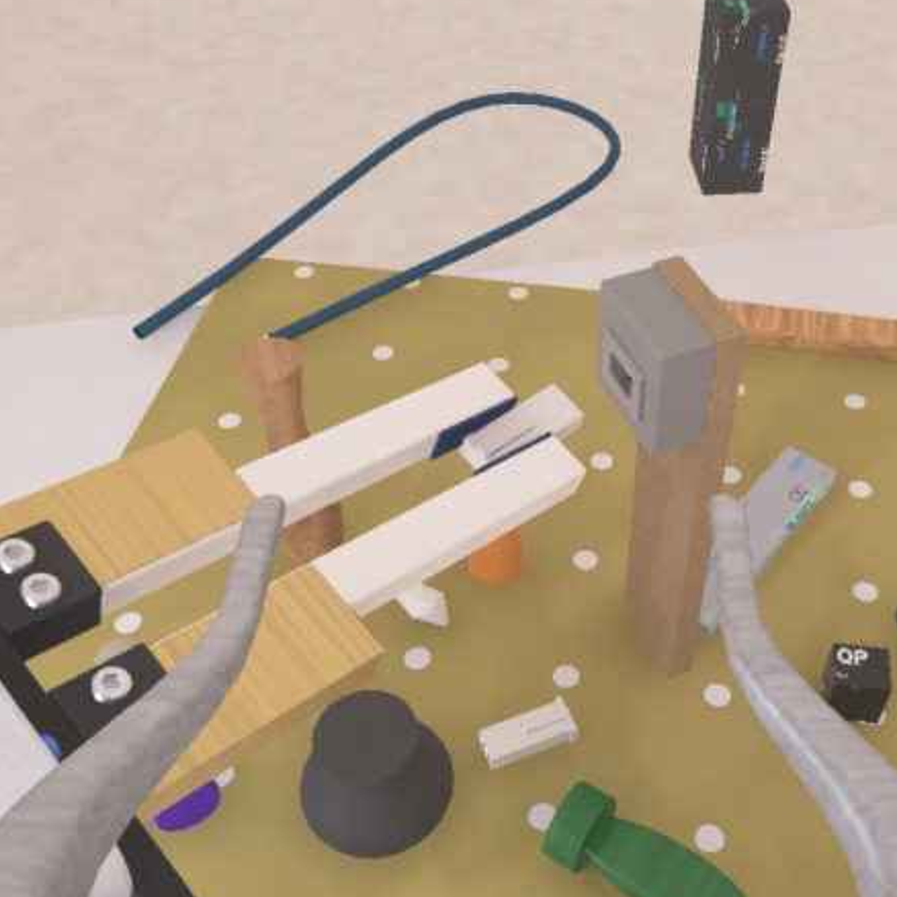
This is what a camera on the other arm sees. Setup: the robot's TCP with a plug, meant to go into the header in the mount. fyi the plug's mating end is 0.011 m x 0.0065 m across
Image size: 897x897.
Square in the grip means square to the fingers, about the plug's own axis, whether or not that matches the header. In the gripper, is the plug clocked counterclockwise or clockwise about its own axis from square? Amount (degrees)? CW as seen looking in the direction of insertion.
0 degrees

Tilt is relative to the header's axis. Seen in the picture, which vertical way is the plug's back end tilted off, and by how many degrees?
Down, 14°

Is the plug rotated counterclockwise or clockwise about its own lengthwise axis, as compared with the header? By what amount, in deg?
clockwise, 16 degrees

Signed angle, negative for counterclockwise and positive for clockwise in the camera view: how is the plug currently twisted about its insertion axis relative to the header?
16°

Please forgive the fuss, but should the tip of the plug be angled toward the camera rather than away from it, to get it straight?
Yes

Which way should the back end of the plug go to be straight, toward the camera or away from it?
Away from the camera, by 14°.

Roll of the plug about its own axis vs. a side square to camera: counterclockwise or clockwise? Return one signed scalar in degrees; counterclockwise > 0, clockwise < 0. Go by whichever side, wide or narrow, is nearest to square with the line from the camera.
22
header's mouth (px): [620, 375]
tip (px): [566, 405]
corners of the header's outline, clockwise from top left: [610, 350], [631, 379], [630, 400], [609, 371]
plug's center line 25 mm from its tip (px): [486, 457]
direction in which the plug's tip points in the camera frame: [0.72, -0.52, 0.47]
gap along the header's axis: 14.9 mm
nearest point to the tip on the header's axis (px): [564, 392]
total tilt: 19 degrees
